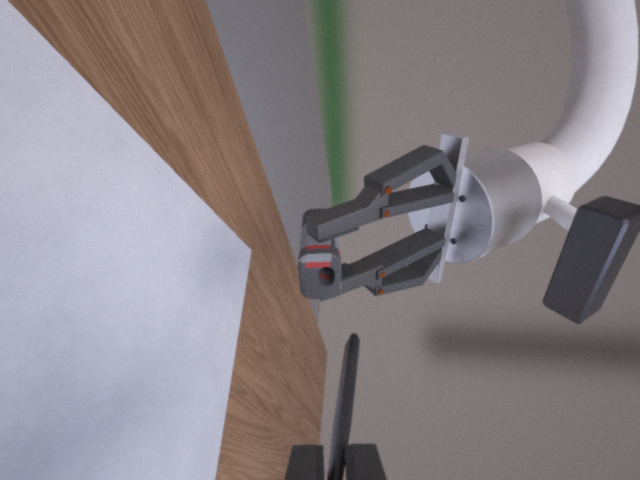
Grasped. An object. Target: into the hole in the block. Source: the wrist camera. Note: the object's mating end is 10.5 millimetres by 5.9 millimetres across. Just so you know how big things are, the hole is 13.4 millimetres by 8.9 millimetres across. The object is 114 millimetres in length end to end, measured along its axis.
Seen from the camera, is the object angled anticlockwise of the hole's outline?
No
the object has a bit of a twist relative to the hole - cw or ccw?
cw
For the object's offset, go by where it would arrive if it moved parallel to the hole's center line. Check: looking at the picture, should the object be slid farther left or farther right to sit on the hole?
Farther left
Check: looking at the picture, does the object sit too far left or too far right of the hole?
Too far right
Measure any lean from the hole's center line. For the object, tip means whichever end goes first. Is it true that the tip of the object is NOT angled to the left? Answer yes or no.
yes
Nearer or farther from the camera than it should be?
farther
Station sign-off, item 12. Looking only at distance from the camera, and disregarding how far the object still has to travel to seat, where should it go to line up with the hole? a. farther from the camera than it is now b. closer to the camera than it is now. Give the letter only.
b
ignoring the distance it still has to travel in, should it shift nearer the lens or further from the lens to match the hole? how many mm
nearer the lens, 19.8 mm
